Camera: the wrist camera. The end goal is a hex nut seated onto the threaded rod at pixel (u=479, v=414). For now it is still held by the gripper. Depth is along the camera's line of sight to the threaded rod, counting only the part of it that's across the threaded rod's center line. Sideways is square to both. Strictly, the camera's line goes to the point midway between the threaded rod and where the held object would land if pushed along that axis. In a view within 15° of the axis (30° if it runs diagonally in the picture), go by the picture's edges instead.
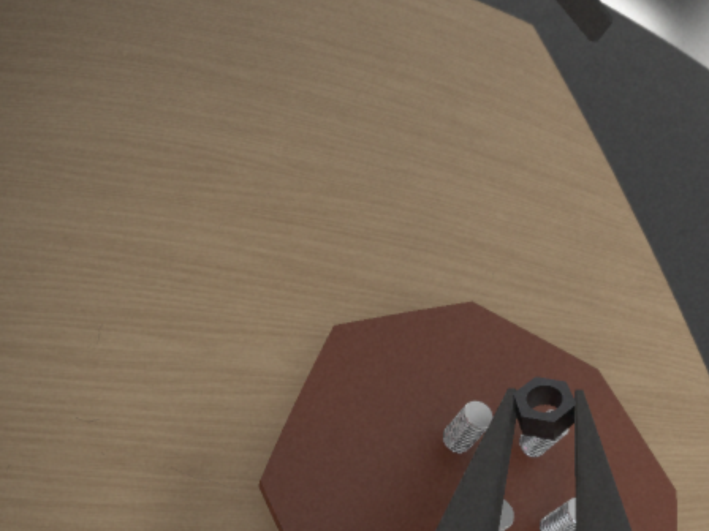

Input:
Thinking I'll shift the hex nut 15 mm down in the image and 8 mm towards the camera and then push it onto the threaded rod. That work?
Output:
Not yet. That move goes the wrong way. Tilt the hex nut's upper end 30° down in the image and 14° away from the camera, pivoting on its leading end. Shift the hex nut 15 mm up in the image and 8 mm towards the camera. Then guide it straight on.
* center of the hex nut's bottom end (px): (544, 418)
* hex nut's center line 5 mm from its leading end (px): (544, 406)
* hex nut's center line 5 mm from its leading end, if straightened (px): (554, 409)
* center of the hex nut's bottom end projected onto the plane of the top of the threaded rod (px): (527, 434)
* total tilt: 33°
